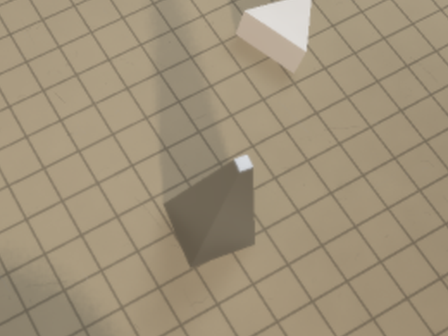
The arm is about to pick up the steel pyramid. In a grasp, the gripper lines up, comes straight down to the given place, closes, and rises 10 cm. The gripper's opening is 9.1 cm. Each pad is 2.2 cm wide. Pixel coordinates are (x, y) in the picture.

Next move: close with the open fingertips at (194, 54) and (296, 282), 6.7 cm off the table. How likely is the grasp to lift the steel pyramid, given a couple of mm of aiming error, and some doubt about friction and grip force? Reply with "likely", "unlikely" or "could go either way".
could go either way
